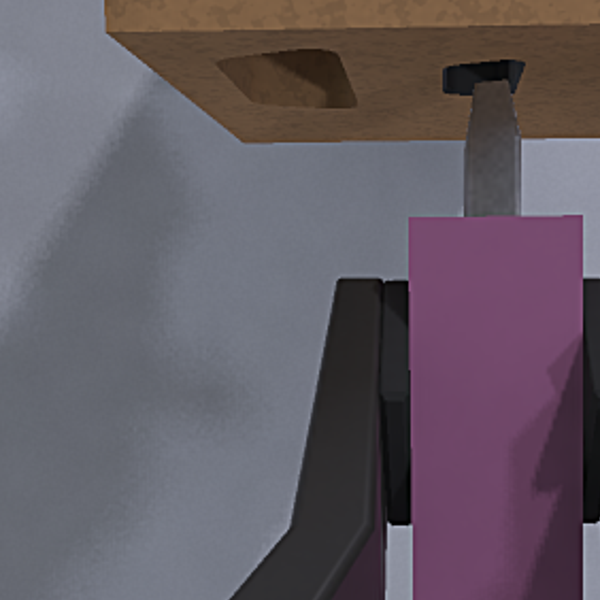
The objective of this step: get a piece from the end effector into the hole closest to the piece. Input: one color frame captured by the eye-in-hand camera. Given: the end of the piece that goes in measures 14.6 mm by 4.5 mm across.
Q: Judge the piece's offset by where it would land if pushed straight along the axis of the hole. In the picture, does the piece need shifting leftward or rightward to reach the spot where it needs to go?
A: It needs shifting leftward.

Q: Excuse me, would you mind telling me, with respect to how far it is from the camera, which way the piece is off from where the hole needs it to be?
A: Too near the camera
